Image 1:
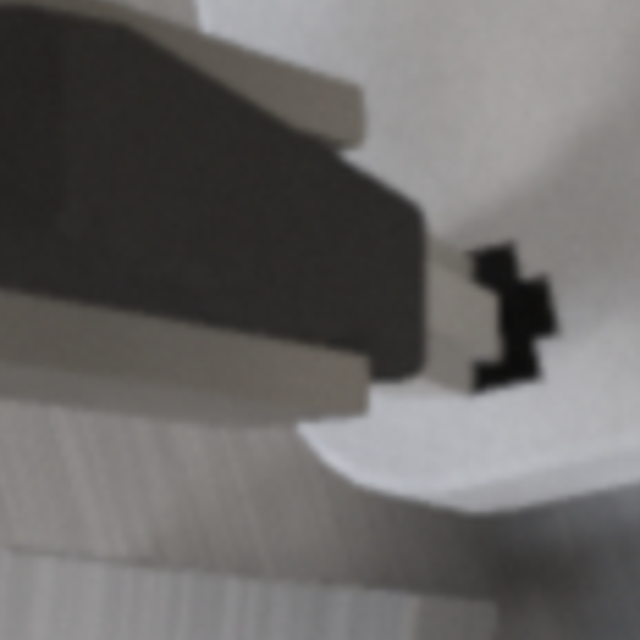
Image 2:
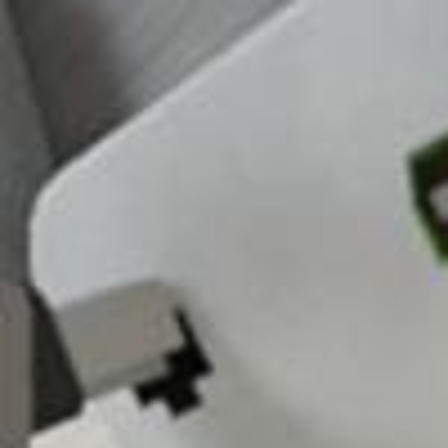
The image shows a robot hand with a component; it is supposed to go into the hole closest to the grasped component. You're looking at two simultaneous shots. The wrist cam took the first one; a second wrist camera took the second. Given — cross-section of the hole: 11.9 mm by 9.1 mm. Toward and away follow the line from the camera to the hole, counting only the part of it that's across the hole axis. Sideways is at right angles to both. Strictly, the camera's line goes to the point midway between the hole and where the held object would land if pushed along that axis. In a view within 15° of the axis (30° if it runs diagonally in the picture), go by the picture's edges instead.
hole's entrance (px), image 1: (490, 319)
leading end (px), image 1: (434, 328)
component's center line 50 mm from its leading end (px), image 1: (53, 156)
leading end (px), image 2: (131, 318)
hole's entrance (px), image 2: (160, 360)
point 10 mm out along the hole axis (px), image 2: (91, 387)
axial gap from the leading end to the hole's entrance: 0.8 mm
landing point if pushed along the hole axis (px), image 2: (137, 316)
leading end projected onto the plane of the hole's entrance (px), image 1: (438, 330)
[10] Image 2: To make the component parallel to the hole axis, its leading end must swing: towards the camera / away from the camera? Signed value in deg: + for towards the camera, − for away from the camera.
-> 0
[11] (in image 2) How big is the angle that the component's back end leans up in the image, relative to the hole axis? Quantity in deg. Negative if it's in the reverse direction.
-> 0
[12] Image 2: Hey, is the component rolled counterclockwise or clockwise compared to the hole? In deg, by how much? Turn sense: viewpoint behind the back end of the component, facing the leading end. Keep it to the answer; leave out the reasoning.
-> clockwise, 12 degrees
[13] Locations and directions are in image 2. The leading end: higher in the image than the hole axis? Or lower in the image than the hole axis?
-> higher
